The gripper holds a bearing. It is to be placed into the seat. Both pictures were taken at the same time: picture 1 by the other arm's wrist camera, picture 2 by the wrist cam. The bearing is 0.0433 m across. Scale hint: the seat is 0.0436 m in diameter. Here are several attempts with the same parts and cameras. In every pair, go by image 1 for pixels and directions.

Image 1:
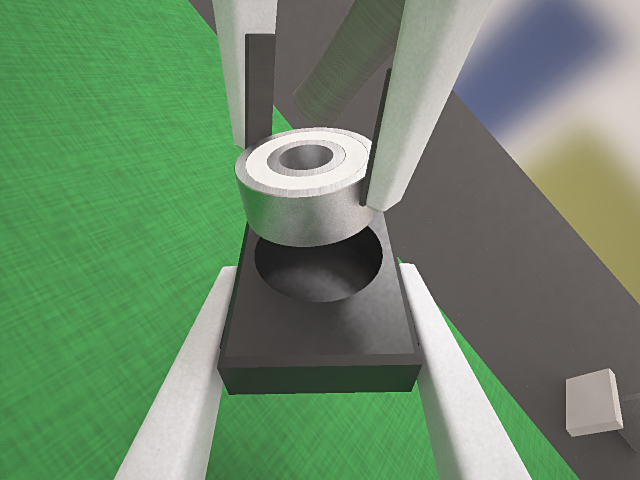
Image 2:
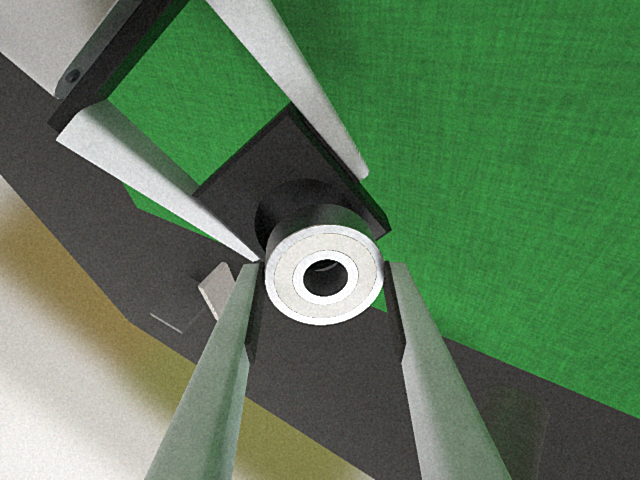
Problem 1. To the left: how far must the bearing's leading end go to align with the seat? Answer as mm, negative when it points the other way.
-2.0

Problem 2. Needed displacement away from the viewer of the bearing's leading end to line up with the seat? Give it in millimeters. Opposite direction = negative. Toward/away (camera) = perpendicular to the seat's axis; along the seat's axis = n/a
-7.7

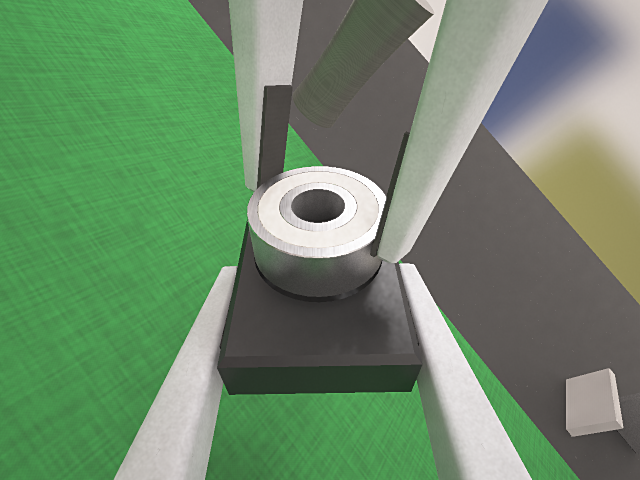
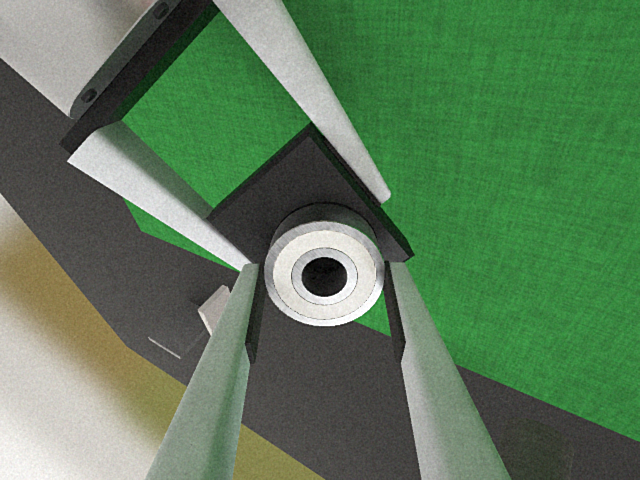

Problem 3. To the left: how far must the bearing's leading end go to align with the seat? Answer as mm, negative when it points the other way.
0.1

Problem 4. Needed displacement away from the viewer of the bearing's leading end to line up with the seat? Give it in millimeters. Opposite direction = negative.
0.1

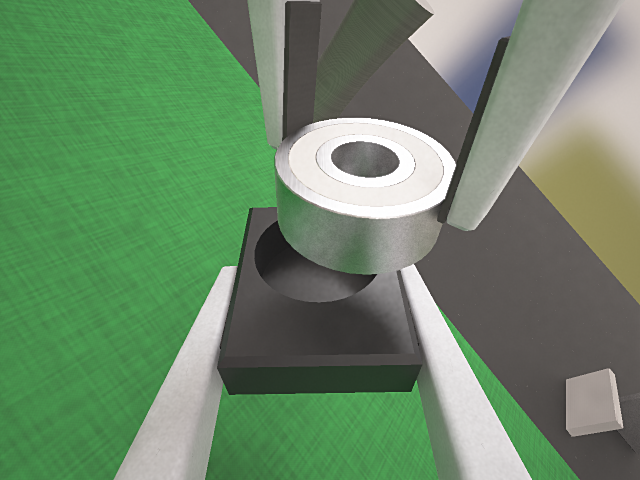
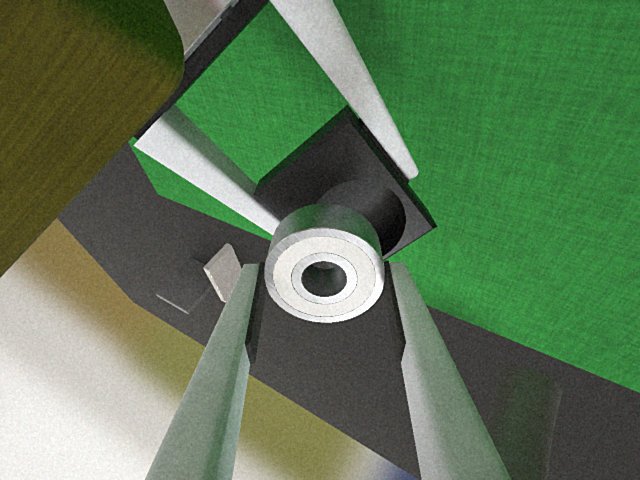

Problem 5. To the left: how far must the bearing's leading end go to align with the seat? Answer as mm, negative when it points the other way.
11.4

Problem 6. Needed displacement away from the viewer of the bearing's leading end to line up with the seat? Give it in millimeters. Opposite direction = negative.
10.0

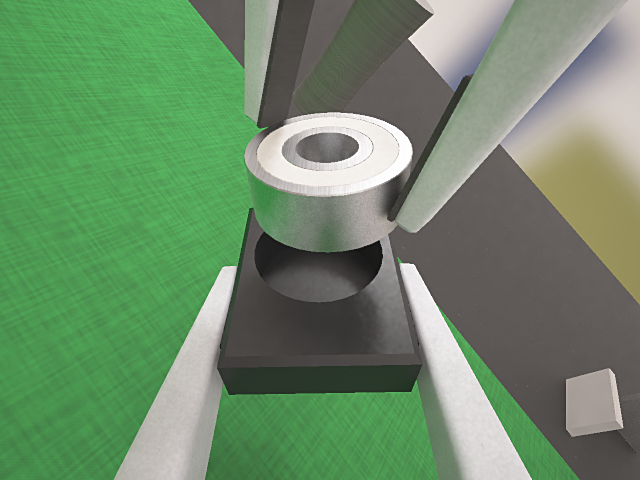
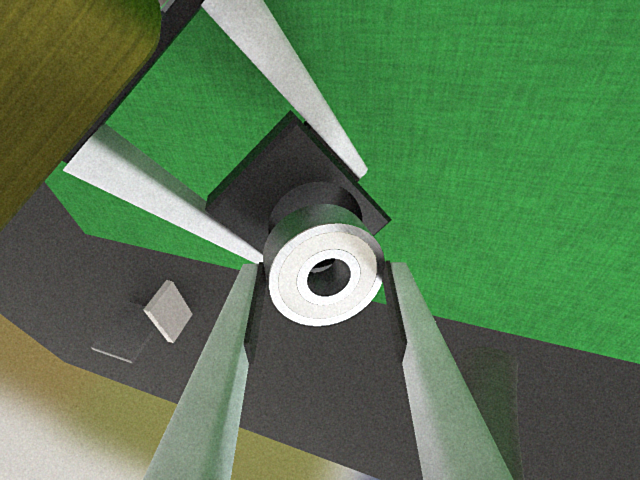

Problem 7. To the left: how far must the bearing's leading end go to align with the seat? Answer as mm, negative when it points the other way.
3.3

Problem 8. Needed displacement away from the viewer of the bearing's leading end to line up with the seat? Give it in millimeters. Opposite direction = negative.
2.6
